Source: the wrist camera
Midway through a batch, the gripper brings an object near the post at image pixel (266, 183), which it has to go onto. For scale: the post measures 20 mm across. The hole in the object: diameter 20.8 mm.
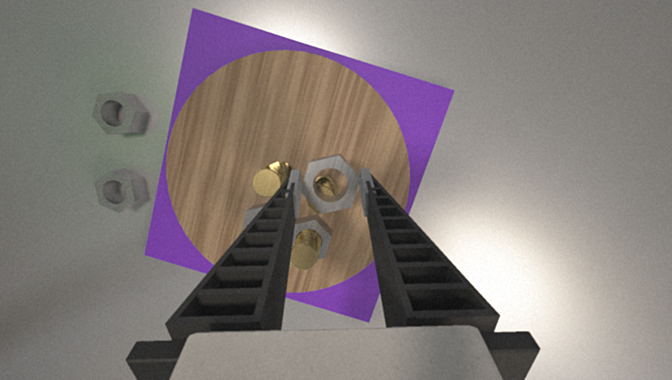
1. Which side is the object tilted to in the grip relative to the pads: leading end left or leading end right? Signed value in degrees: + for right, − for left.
3
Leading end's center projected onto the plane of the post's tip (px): (331, 180)
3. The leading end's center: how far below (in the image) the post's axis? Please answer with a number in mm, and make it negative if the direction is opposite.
-2
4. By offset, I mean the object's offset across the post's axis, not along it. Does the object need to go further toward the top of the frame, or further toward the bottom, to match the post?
Further toward the bottom
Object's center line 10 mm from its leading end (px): (330, 183)
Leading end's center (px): (331, 180)
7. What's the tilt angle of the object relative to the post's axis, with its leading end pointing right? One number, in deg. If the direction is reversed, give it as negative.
-1
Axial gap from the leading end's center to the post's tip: 0 mm
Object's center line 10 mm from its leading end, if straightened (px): (330, 182)
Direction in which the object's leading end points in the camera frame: [0.03, -0.20, 0.98]
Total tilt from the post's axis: 1°
